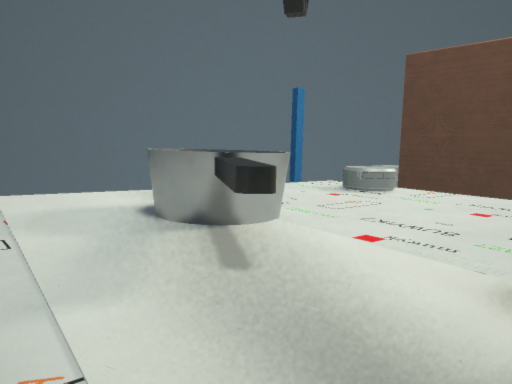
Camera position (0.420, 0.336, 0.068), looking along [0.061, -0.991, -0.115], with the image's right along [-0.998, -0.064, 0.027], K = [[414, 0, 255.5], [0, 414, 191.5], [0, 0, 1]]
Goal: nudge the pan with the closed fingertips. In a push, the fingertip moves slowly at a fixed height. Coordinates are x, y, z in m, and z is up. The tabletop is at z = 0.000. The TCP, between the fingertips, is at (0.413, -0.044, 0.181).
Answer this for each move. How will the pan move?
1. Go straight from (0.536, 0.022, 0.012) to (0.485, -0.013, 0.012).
It slides, and turns counterclockwise by about 20° (seen from above).
